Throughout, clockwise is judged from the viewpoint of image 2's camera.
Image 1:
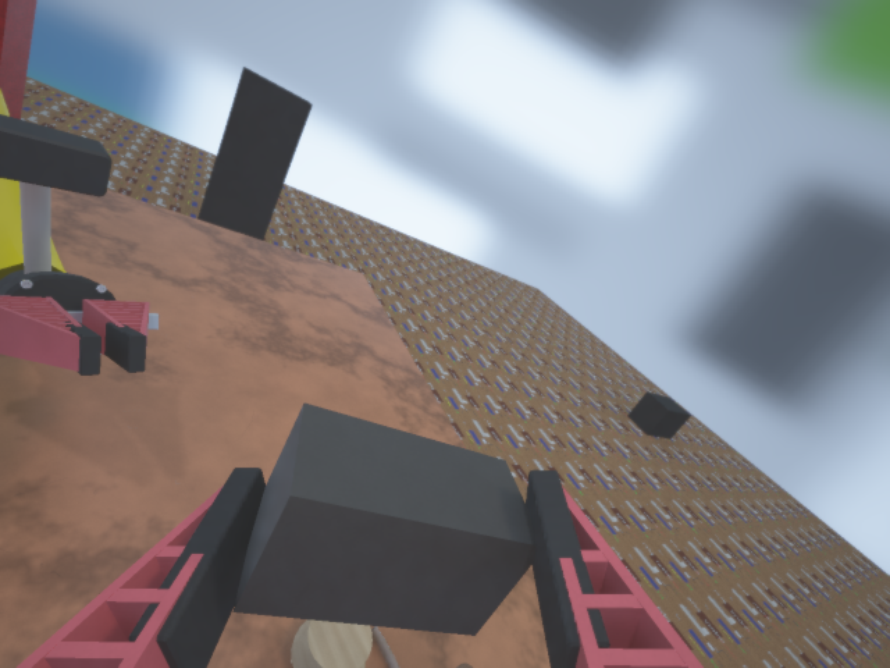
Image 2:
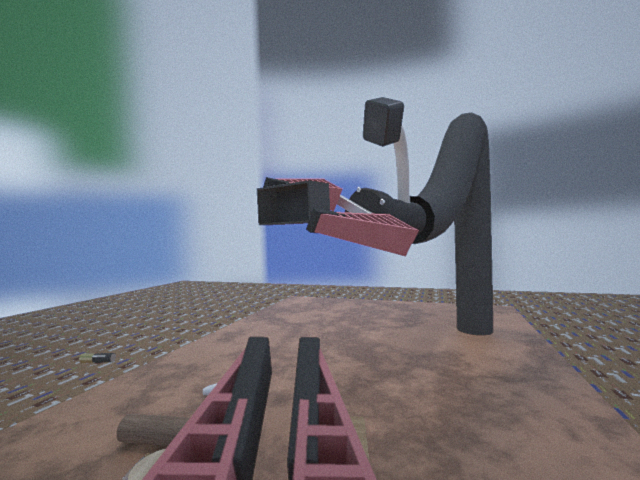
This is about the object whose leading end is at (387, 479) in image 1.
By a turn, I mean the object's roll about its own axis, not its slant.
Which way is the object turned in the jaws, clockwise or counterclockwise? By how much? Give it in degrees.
Counterclockwise, 28.3°
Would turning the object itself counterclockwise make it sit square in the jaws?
No
